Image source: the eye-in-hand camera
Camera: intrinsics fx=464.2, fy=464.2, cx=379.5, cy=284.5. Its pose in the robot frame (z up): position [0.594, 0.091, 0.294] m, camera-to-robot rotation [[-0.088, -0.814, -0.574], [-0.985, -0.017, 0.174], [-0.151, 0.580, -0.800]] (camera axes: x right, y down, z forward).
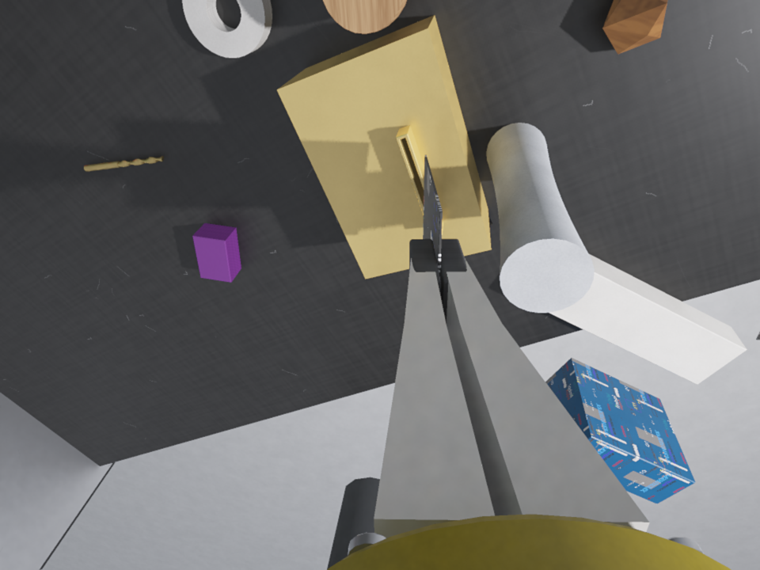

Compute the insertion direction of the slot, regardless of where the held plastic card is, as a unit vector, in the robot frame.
[0.00, 0.00, -1.00]
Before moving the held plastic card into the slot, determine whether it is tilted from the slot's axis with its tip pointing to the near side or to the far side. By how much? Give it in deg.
far side, 9.5°
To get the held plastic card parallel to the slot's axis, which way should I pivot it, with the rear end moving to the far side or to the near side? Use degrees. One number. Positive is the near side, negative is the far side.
-9.5
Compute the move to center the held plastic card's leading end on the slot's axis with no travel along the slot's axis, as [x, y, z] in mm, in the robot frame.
[3.9, 3.1, 0.0]
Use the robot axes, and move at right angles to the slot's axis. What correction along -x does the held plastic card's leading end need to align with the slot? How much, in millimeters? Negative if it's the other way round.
-3.9
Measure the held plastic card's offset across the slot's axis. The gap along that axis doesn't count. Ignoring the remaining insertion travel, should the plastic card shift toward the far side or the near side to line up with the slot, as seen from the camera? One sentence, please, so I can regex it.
It should shift toward the near side.
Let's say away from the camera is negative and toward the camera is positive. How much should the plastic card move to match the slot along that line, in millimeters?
+3.2 mm
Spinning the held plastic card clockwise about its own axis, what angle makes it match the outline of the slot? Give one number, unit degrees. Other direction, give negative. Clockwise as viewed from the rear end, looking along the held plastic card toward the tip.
-19.0
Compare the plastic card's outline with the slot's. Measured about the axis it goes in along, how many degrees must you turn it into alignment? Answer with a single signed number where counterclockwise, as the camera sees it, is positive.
+19.0 degrees
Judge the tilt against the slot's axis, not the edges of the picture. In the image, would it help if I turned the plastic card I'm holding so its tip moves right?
Yes
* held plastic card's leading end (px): (424, 209)
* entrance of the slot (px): (420, 189)
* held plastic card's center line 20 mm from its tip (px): (426, 222)
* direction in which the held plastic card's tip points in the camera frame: [0.03, -0.46, 0.89]
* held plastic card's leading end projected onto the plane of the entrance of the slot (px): (426, 196)
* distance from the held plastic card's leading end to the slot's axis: 5.0 mm
